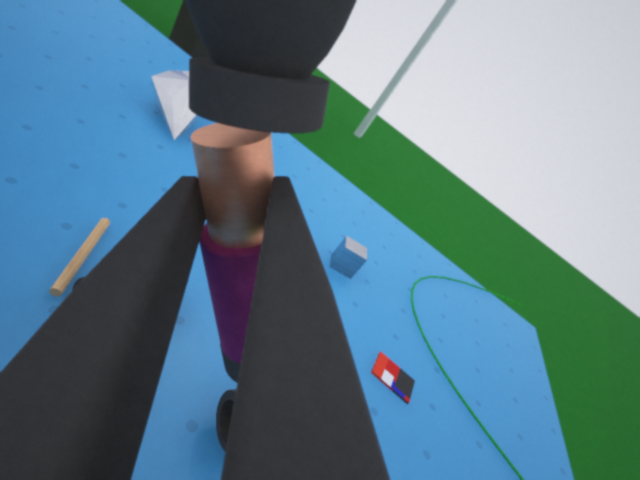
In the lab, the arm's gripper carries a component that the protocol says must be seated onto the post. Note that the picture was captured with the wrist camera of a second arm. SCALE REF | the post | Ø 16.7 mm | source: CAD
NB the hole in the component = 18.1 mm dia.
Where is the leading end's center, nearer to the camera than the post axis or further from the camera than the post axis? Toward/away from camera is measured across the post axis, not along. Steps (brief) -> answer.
Leading end at (257, 115), post at (231, 133)
Gap along the axis ≈ 4.5 mm
Pushed straight on, it lands at (259, 138)
Its miss has a component of 7.1 px nearer to the camera
Scale that way ≈ 1.59 px/mm
Offset = 7.1 / 1.59 = 4.5 mm
Answer: nearer

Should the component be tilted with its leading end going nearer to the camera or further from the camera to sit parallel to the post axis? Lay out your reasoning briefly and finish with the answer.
Leading end at (257, 115)
10 mm back along its center line: (262, 61)
If it were straight, that would be at (252, 61)
The difference has a component of 0.8 px further from the camera
At about 1.01 px/mm, that's 0.8 / 1.01 = 0.8 mm
Its tail end leans asin(0.8 / 10) = 5° that way, so its leading end points nearer to the camera
Answer: further
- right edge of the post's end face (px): (270, 130)
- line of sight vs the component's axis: 79°
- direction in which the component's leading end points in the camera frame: [-0.16, 0.88, 0.45]
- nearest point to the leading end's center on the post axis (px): (228, 111)
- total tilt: 12°
